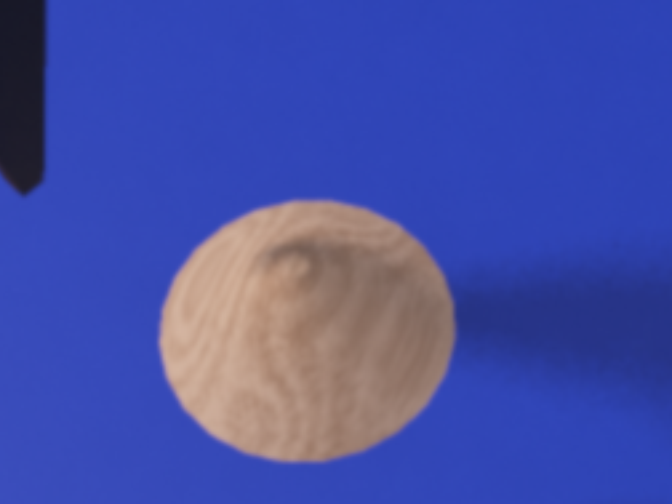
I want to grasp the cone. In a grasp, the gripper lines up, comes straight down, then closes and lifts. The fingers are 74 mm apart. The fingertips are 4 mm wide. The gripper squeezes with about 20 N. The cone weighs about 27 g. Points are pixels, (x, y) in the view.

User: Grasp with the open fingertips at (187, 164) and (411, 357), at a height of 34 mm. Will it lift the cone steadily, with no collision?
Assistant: No.
